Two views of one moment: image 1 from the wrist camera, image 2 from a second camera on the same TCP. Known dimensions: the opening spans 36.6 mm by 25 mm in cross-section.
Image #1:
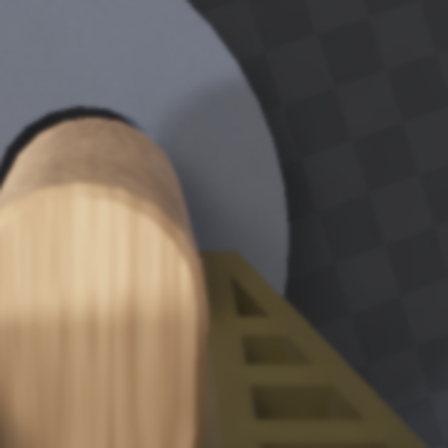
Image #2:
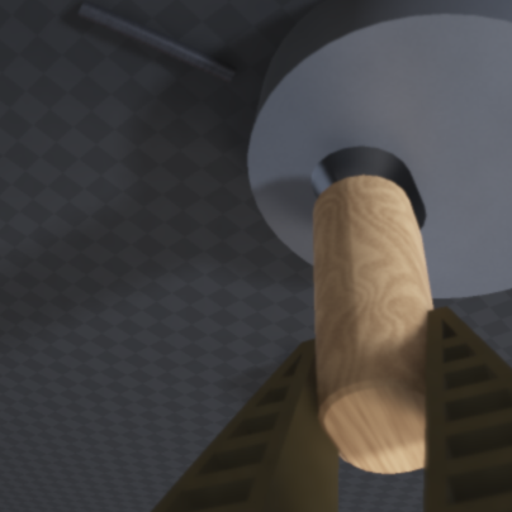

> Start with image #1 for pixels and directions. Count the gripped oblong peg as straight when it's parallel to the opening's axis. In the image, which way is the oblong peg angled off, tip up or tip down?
Tip up

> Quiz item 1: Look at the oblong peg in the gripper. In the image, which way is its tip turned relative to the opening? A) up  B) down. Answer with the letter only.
A

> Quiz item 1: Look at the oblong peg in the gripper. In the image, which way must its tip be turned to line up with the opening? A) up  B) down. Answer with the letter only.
B

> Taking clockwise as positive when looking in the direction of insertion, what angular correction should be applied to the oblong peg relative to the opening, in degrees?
-3°

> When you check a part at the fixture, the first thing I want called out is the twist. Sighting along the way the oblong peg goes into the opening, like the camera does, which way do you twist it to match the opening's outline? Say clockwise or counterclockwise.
counterclockwise

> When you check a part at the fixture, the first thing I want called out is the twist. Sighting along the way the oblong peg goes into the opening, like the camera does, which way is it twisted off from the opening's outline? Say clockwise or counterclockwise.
clockwise

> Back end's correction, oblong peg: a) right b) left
a

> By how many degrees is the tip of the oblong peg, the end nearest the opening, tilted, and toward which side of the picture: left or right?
7° to the right

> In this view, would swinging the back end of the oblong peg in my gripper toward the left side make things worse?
Yes
